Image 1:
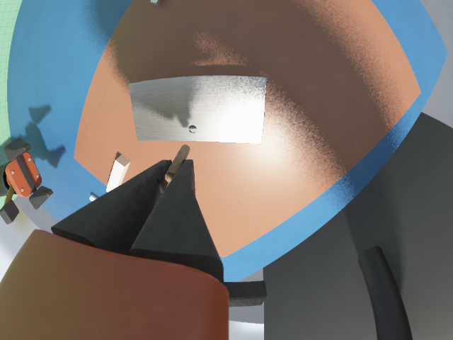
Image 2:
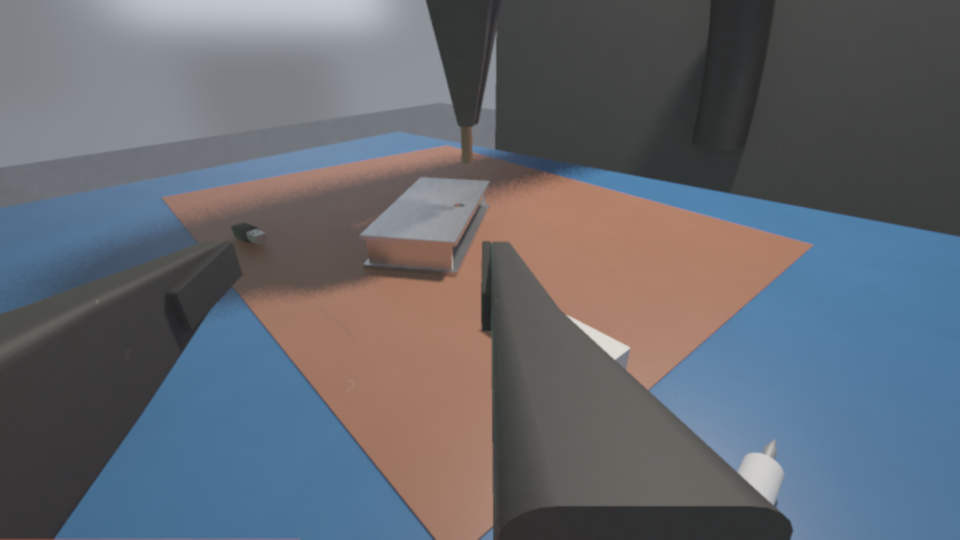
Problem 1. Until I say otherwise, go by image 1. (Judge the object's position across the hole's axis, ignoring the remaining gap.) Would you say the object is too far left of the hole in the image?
No
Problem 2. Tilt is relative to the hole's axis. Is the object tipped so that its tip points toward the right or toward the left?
Its tip points toward the left.
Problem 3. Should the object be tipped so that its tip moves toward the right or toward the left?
Its tip should move toward the right.
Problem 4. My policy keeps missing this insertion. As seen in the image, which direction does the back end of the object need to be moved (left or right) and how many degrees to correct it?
Left, 5 degrees
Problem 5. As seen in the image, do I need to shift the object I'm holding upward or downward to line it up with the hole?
upward
